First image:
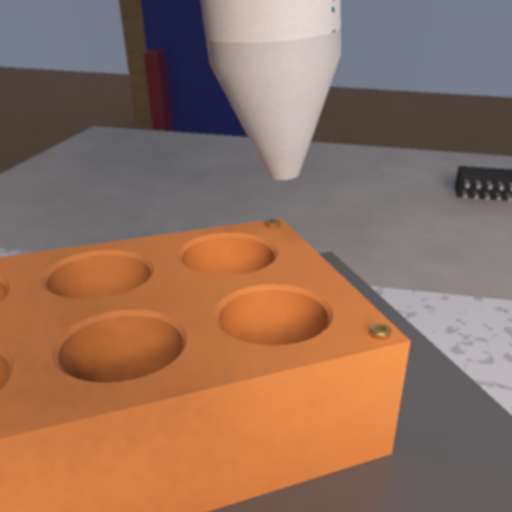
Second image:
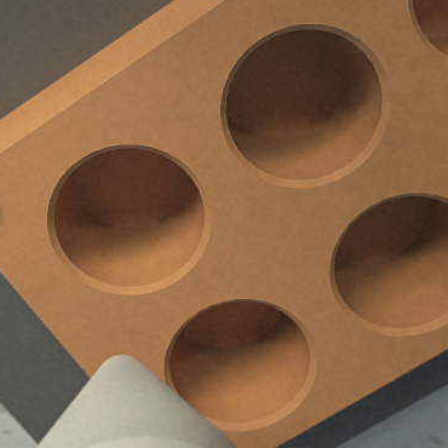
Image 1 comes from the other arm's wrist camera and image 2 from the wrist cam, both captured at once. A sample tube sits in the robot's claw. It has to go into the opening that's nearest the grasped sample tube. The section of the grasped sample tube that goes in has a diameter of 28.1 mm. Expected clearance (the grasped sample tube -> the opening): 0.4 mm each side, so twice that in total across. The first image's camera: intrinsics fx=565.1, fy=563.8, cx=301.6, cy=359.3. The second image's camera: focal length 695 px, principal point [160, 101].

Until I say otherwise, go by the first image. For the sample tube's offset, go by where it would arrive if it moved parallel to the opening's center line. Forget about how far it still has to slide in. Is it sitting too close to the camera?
No
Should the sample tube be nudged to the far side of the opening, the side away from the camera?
No
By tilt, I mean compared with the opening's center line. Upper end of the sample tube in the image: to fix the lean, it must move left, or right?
right
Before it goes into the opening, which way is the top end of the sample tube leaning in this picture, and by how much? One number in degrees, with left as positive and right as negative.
5°
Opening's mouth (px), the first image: [273, 312]
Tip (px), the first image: [284, 174]
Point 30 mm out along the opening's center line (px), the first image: [273, 201]
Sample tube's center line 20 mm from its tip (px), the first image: [277, 84]
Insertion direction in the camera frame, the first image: [-0.03, 0.81, 0.58]
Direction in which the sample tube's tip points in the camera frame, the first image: [0.06, 0.80, 0.60]
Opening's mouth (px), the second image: [129, 222]
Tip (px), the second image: [121, 376]
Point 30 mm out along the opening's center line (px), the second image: [125, 310]
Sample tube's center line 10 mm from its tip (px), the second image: [125, 422]
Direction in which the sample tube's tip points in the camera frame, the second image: [-0.10, -0.23, 0.97]
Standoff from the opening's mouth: 3.35 cm
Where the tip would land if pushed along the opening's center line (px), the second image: [126, 263]
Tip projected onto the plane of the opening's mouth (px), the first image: [283, 296]
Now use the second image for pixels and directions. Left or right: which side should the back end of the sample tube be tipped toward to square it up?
Left
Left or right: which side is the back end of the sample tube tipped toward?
Right
